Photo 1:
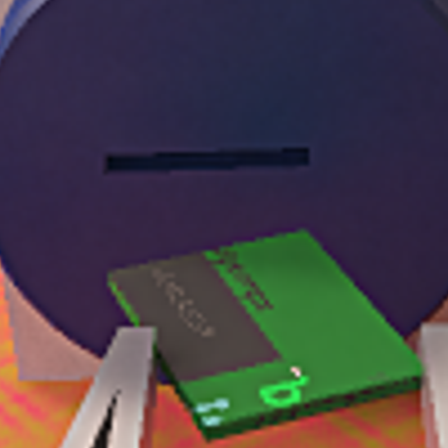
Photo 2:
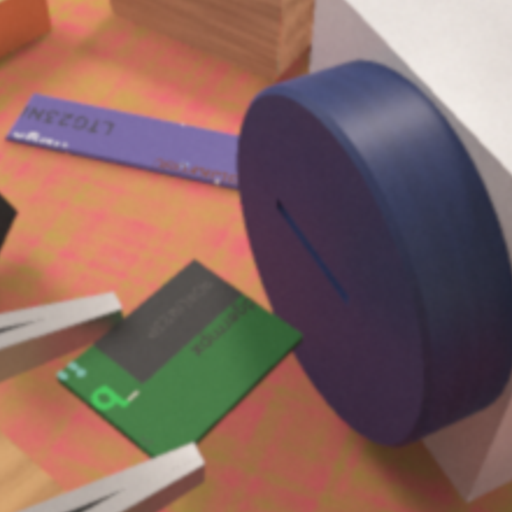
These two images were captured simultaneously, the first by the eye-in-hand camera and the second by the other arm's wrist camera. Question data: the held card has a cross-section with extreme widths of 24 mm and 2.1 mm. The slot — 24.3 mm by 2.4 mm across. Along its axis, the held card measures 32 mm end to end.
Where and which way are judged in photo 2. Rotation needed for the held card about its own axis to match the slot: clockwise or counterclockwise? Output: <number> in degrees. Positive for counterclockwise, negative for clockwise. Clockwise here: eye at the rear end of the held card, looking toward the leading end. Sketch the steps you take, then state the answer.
Across its leading end, its midline runs from (194, 261) to (303, 338)
Matched to the slot, that would run from (194, 262) to (303, 336)
So it's rolled about 2° clockwise
So: 2
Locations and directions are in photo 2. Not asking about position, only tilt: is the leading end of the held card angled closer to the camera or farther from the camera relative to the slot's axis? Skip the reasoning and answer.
farther
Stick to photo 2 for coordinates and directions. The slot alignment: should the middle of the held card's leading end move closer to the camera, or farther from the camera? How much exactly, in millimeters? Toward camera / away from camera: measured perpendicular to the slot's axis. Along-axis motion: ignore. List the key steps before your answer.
Photo 2: leading end at (247, 298), slot at (310, 249)
Photo 1: leading end at (208, 257), slot at (207, 160)
Let g be the gap along the axis, d the offset away from photo 2's camera, and s the offset downward in photo 2
s ≈ 3.9 mm
In photo 2 it looks 12.8 mm out along the axis: 0.93 g + 0.37 d = 12.8
In photo 1 it looks 10.9 mm out along the axis: 0.45 g + 0.79 d + 0.41 s = 10.9
Solving: g = 11.7 mm, d = 5.1 mm
So: closer, 5.1 mm
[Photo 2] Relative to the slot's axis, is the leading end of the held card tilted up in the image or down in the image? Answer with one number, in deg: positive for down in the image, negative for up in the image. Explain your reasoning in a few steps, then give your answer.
Leading end at (247, 298)
30 mm back along its center line: (119, 415)
If it were straight, that would be at (79, 364)
The difference has a component of 60.5 px down in the image
At about 6.41 px/mm, that's 60.5 / 6.41 = 9.4 mm
Its rear end leans asin(9.4 / 30) = 18° that way, so its leading end points up in the image
So: -18
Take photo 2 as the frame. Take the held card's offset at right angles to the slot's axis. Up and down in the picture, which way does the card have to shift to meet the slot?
Up
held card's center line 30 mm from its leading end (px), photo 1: (312, 396)
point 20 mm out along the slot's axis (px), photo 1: (200, 245)
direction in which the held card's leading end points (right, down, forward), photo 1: [-0.38, -0.53, 0.76]
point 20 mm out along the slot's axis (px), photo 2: (202, 291)
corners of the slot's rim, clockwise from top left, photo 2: (276, 197), (348, 296), (347, 305), (276, 207)
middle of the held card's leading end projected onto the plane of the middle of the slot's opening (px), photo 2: (308, 275)
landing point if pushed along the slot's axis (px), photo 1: (212, 208)
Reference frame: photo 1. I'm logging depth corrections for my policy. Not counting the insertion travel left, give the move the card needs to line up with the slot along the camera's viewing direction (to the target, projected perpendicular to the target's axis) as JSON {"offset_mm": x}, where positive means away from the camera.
{"offset_mm": -6.2}
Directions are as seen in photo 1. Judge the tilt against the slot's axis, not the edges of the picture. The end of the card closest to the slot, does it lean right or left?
It leans left.
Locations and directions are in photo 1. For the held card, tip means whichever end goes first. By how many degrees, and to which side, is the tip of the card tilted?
22° to the left
